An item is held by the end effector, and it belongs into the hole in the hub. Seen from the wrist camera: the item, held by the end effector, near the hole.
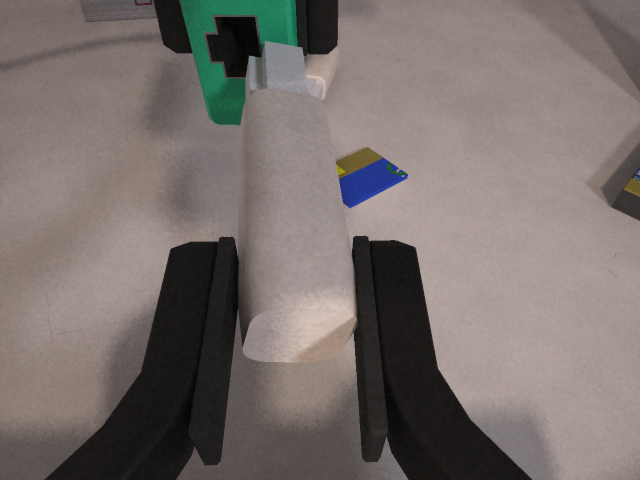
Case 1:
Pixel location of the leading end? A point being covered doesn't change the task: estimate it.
(277, 72)

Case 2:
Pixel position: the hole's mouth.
(240, 48)

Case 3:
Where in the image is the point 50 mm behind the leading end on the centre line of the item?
(297, 313)

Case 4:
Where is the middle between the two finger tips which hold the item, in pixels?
(295, 255)

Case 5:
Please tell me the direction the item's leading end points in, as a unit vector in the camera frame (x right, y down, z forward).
[-0.11, -0.78, 0.62]

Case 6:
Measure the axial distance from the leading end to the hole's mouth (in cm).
0.30 cm

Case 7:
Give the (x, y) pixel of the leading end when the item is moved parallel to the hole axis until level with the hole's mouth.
(279, 62)

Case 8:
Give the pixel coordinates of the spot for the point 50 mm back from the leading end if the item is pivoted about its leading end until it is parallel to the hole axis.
(238, 319)

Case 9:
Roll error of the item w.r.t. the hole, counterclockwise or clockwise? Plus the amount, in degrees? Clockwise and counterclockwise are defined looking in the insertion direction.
clockwise, 16°

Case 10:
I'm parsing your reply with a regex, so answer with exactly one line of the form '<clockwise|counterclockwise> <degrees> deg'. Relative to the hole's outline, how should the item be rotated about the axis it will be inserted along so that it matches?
counterclockwise 16 deg

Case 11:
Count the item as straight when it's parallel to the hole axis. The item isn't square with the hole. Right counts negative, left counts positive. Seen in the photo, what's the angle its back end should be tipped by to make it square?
8°

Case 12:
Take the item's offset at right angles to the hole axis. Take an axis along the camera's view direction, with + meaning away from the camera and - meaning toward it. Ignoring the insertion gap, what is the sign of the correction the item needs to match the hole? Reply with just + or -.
-

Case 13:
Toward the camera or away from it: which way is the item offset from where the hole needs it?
Away

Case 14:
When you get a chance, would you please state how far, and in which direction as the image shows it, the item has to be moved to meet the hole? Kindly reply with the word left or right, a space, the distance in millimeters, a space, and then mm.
left 7.3 mm

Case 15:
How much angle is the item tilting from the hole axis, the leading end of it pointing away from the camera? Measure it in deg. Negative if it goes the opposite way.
3
